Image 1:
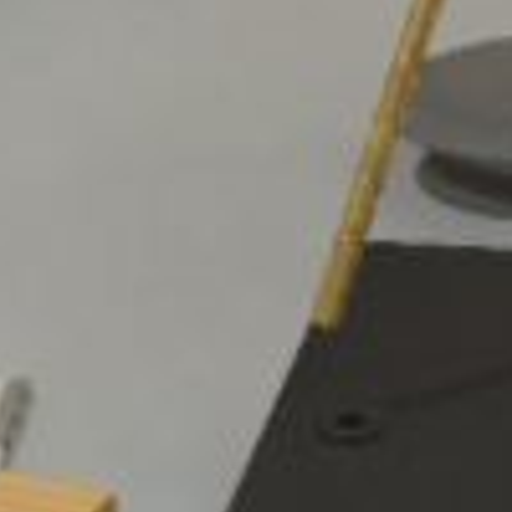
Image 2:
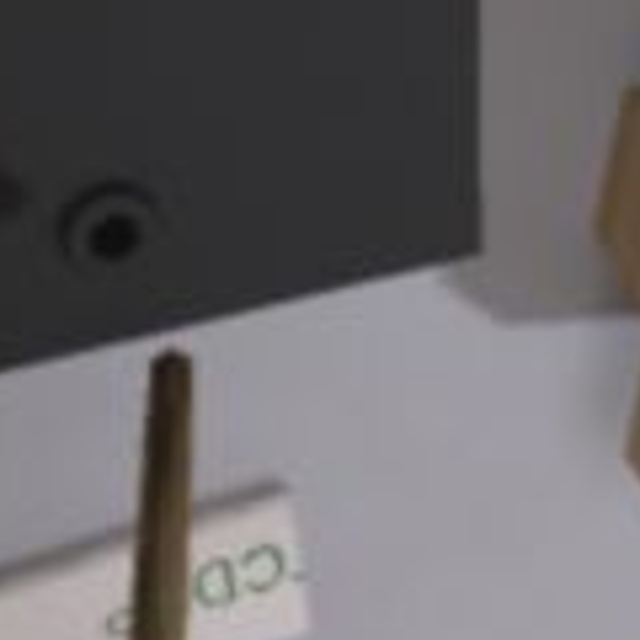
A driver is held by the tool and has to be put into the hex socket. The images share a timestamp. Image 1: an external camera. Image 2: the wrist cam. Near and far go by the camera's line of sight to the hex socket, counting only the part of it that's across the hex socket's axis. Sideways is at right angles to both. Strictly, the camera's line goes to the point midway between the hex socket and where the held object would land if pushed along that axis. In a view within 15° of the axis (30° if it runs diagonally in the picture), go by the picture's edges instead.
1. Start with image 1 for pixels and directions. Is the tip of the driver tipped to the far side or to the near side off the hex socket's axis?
Near side

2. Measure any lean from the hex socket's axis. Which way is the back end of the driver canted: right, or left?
It's canted right.

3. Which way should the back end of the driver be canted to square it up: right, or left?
It should be canted left.

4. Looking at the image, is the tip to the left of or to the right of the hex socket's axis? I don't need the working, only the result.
Left

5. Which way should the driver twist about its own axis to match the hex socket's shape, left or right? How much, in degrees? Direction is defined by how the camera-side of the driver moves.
Hard to tell from this view: somewhere between 6.0 degrees left and 27.0 degrees right. I'd look again from closer, or from another side.
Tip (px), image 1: [322, 324]
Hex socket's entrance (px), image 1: [349, 421]
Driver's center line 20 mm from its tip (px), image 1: [377, 157]
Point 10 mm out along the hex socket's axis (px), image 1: [348, 341]
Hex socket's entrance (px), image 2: [114, 237]
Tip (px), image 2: [172, 369]
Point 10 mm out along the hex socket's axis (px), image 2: [160, 318]
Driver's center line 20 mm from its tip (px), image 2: [165, 486]
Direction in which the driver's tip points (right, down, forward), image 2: [0.00, -0.44, 0.90]
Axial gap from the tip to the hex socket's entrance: 11.9 mm
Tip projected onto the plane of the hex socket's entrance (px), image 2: [118, 272]
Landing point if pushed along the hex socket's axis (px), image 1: [324, 420]
